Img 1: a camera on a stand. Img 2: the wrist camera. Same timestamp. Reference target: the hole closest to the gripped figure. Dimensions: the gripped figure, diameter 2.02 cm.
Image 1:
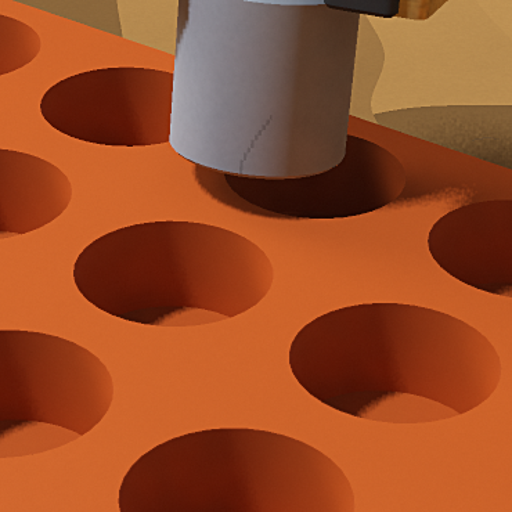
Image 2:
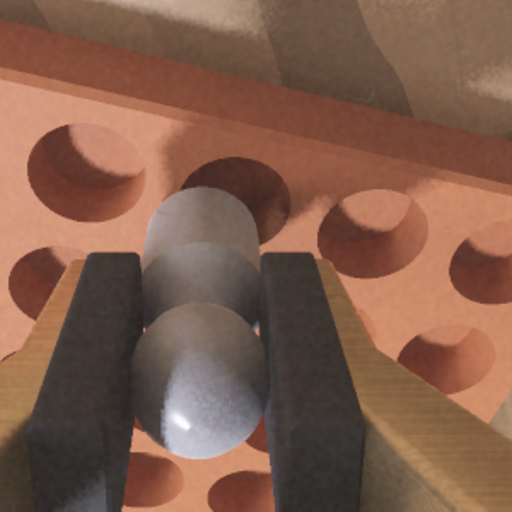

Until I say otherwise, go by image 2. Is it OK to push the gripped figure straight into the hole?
No. Swing the gripped figure's rear end 9 degrees farther from the camera, pivoting on its leading end. Shift the gripped figure 6 mm right and 4 mm closer to the camera. Then slide it straight in.
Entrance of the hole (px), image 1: (314, 172)
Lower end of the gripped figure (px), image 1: (256, 149)
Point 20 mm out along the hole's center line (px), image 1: (324, 13)
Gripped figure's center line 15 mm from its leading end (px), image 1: (267, 21)
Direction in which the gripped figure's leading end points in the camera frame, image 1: [-0.09, 0.90, 0.44]
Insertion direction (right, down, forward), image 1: [-0.04, 0.82, 0.57]
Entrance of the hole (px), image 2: (233, 206)
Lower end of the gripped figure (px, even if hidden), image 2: (202, 236)
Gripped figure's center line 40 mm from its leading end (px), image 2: (199, 401)
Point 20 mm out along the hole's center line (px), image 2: (239, 282)
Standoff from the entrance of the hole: 4 mm
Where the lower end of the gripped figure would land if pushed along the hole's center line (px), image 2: (202, 223)
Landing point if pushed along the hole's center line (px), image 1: (255, 178)

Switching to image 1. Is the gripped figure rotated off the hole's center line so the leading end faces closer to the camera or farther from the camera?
Closer

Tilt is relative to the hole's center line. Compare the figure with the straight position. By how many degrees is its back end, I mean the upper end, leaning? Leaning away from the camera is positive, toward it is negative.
+9°

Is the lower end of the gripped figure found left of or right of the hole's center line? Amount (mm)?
Left, 7 mm

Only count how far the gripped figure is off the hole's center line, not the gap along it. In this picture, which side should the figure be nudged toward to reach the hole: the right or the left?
It should be nudged toward the right.
